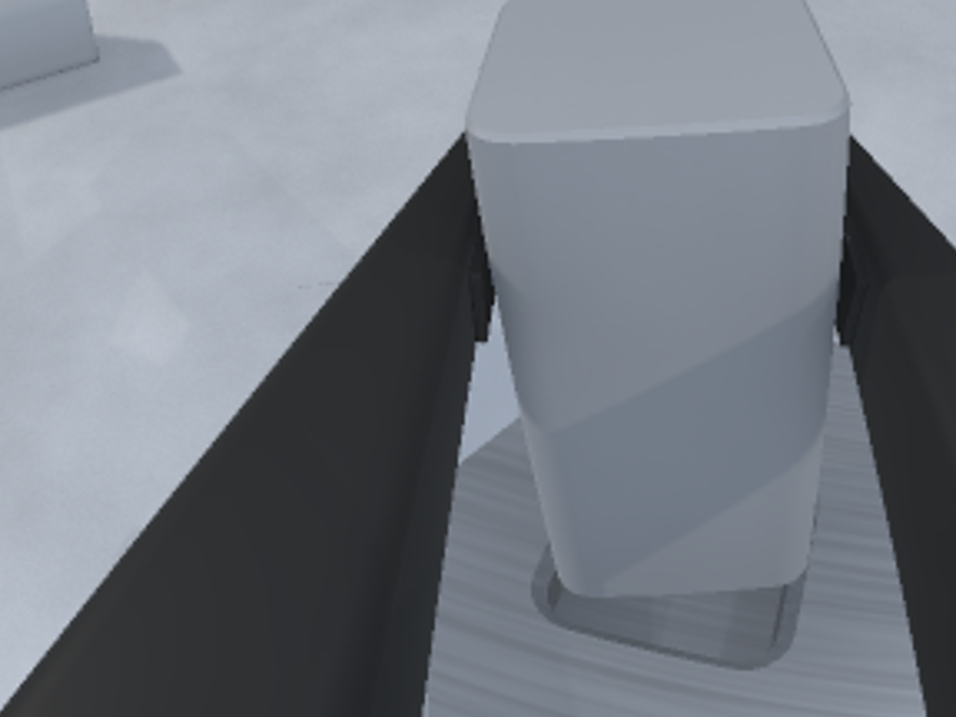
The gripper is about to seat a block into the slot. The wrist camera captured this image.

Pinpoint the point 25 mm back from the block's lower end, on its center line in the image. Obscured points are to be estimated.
(672, 368)
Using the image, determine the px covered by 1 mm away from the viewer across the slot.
6.1
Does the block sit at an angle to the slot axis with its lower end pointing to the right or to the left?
right
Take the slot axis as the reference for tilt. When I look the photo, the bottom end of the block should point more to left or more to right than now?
left
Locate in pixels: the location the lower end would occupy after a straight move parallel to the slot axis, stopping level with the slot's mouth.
(673, 541)
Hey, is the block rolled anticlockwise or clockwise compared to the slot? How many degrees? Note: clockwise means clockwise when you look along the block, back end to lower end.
16.2° anticlockwise
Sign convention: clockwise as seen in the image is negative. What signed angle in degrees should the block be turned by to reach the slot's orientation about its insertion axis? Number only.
-16.2
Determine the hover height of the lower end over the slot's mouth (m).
0.0110
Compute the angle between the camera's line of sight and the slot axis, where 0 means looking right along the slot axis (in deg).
30.6
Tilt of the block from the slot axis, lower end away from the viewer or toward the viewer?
toward
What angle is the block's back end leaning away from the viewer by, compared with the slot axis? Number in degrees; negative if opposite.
1.8
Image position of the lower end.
(679, 499)
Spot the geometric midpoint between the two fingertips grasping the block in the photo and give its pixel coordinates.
(660, 158)
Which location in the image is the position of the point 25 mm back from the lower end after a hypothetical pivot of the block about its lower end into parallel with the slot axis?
(695, 375)
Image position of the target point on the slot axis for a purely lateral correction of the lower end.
(688, 502)
